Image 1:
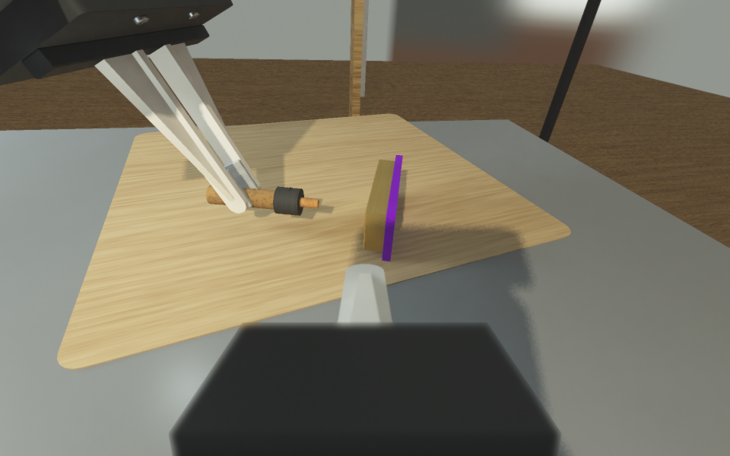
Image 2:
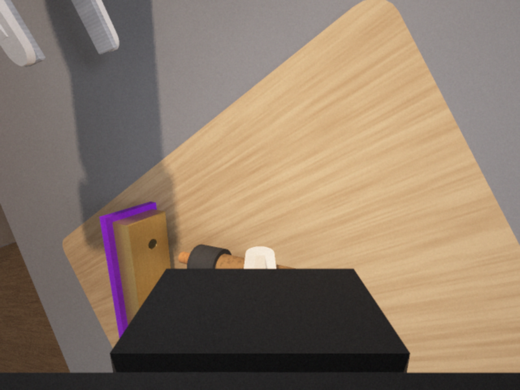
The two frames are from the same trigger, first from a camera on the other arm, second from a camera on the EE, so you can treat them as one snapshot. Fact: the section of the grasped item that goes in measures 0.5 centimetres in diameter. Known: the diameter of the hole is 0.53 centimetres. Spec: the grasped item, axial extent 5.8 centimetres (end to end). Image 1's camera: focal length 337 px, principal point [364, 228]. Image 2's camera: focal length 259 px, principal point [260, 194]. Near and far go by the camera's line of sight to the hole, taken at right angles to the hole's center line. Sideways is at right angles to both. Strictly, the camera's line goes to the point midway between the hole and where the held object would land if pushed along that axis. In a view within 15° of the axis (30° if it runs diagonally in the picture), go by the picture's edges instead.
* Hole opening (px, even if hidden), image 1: [367, 218]
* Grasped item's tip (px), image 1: [318, 203]
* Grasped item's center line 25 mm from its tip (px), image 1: [271, 199]
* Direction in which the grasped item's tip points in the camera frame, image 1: [0.99, 0.09, -0.05]
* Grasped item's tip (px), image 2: [182, 257]
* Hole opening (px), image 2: [152, 243]
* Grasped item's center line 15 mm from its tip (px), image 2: [209, 263]
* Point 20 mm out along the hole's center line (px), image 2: [182, 252]
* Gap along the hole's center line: 26.3 mm
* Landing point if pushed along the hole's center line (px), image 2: [141, 245]
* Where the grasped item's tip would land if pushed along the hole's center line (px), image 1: [367, 209]
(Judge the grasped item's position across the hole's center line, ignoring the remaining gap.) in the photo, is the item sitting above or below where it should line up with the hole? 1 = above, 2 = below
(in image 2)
2
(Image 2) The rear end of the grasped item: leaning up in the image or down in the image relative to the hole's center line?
Up
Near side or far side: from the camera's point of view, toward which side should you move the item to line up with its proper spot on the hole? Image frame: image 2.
Far side
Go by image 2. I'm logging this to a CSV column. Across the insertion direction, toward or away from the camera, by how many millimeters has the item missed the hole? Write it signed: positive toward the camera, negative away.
6.7
